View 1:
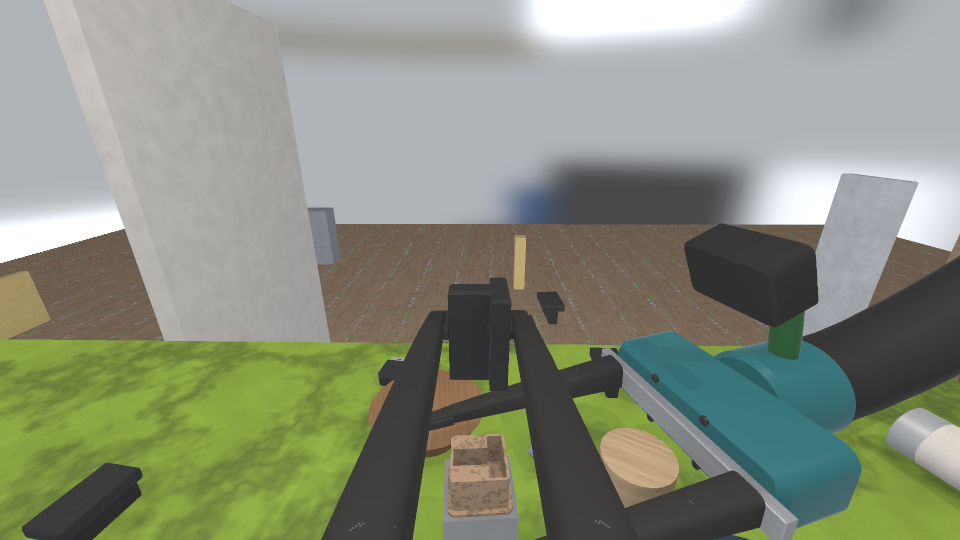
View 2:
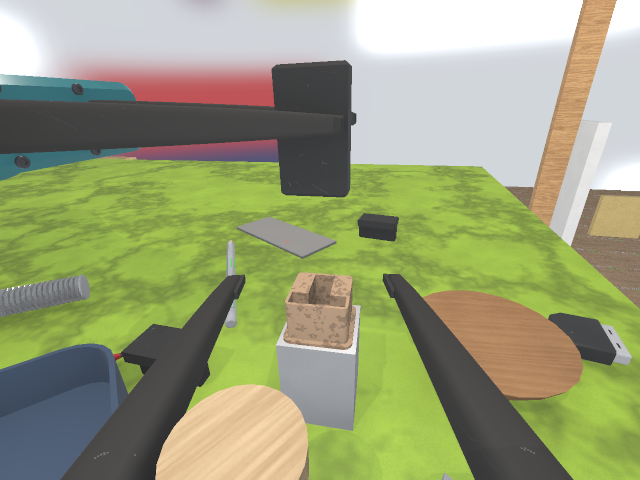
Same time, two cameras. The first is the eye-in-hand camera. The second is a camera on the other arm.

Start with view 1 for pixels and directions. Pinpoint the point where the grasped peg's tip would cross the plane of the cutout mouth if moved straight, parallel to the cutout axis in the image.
(478, 454)

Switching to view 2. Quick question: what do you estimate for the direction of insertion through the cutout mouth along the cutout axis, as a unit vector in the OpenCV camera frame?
[0.03, 0.91, 0.41]

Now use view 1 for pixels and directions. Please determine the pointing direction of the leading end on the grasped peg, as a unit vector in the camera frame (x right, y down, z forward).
[-0.01, 0.93, 0.36]

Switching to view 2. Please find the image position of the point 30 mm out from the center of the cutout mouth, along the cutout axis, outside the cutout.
(319, 224)

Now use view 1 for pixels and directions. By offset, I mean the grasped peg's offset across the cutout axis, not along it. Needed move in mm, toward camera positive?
1 mm

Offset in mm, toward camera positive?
-1 mm

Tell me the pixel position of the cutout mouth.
(478, 456)

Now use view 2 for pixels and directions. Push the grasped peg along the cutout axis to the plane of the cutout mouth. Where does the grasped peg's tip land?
(323, 288)

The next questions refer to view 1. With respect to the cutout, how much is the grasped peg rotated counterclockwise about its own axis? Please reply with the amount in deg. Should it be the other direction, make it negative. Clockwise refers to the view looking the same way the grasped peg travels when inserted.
-3

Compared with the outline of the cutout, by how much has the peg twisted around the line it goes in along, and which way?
Clockwise, 3°.

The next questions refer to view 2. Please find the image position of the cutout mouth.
(320, 288)

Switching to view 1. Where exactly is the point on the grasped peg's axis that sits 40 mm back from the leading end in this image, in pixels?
(478, 289)

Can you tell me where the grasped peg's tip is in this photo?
(477, 375)

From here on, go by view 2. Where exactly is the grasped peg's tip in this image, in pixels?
(321, 188)

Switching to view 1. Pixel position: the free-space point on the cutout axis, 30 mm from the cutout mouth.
(478, 404)
